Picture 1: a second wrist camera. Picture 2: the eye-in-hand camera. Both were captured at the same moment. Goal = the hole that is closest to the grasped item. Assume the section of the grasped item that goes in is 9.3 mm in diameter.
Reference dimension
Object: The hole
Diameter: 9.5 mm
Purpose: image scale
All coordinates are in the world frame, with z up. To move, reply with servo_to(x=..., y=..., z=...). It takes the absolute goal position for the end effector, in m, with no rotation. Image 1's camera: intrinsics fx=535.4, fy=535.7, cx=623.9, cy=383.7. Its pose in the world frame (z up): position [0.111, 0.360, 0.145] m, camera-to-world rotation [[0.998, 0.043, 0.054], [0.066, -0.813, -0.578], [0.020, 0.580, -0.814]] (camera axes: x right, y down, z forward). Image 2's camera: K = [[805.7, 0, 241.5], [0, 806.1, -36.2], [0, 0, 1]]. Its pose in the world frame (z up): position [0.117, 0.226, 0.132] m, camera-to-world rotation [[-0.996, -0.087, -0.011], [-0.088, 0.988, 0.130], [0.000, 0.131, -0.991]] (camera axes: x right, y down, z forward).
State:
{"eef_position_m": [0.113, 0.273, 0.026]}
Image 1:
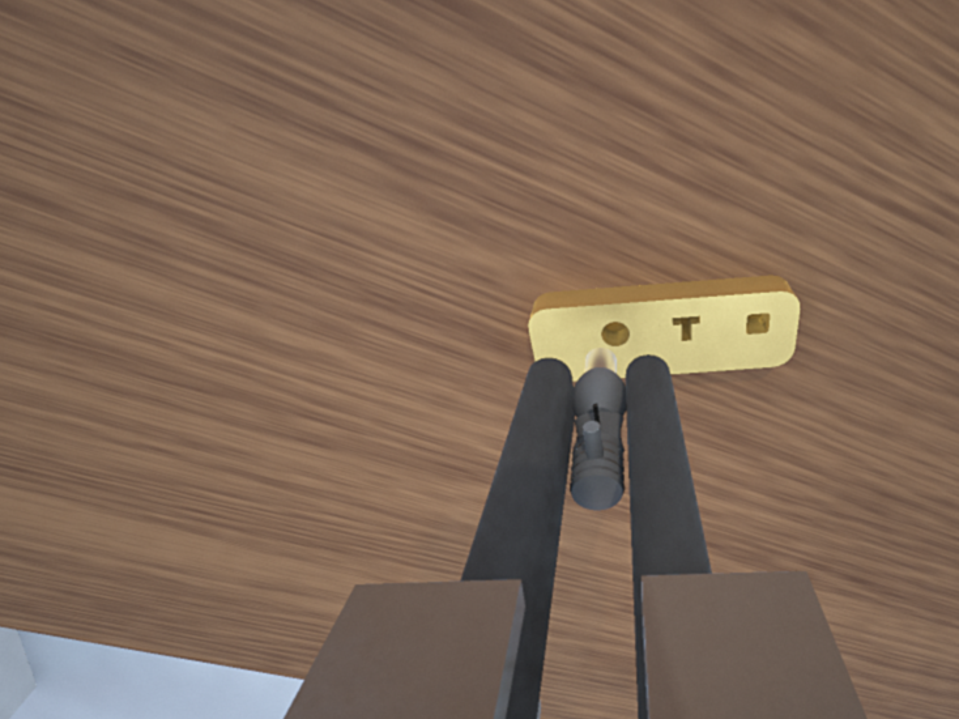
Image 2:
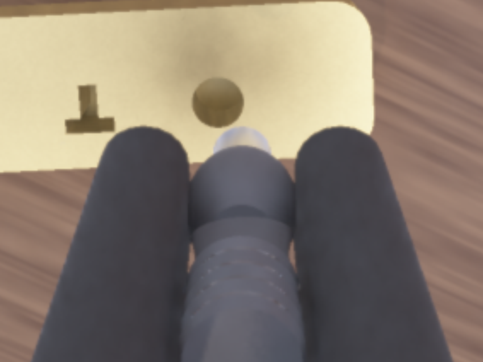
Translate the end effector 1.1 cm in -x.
servo_to(x=0.102, y=0.273, z=0.026)

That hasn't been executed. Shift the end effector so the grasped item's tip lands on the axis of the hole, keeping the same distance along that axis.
servo_to(x=0.118, y=0.271, z=0.026)
